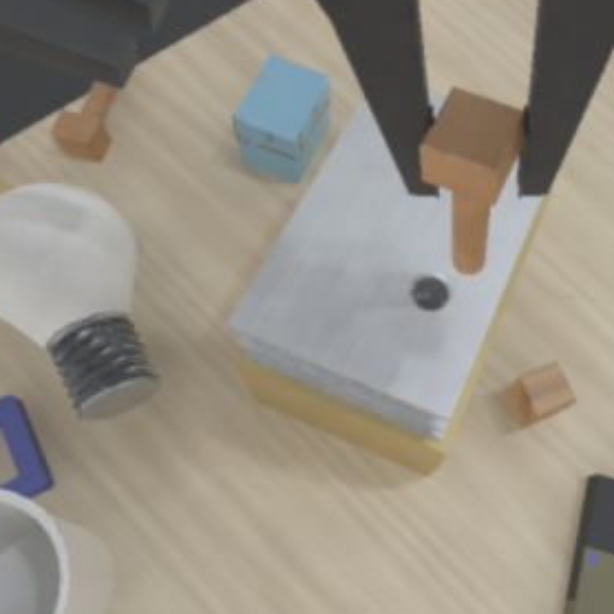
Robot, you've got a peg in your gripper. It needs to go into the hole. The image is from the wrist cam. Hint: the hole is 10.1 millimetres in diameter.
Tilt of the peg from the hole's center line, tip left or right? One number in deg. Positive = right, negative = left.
5

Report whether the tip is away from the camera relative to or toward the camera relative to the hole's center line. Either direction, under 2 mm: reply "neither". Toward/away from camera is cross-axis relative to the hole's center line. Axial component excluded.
away

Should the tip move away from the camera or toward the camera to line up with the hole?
toward

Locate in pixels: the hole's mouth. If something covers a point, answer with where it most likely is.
(430, 291)

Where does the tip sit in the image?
(468, 261)

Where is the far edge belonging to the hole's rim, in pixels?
(434, 275)

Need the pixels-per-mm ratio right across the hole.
3.7

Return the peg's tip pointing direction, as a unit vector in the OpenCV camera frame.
[-0.03, 0.40, 0.92]

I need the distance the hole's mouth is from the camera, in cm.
18.3 cm

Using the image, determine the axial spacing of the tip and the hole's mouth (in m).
0.018 m

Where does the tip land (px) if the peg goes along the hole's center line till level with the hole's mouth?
(461, 289)
